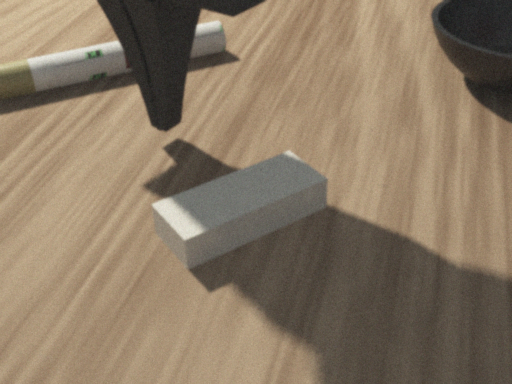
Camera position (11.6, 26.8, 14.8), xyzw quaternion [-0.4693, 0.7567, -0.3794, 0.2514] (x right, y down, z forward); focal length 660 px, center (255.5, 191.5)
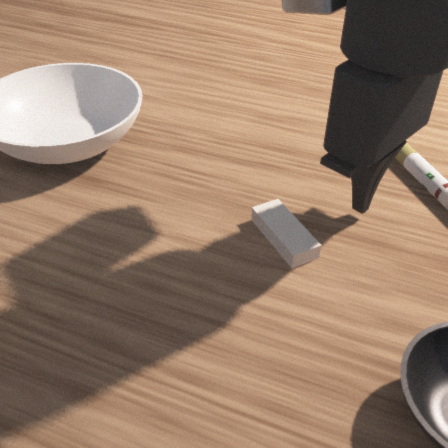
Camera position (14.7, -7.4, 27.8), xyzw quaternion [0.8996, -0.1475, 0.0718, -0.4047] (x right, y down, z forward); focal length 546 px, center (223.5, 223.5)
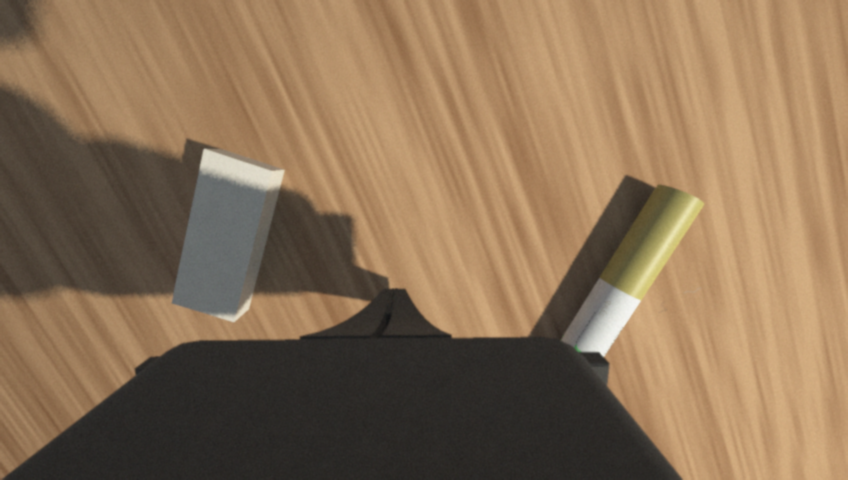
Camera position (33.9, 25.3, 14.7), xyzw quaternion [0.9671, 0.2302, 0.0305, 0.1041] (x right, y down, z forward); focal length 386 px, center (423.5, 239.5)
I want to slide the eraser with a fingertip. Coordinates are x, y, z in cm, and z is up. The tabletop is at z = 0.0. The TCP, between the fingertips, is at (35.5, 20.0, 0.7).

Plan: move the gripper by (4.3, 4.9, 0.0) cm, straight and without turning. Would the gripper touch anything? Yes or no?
No

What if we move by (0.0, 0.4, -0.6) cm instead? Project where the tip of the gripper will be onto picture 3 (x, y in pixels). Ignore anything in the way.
(400, 285)

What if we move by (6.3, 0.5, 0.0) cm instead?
(542, 356)
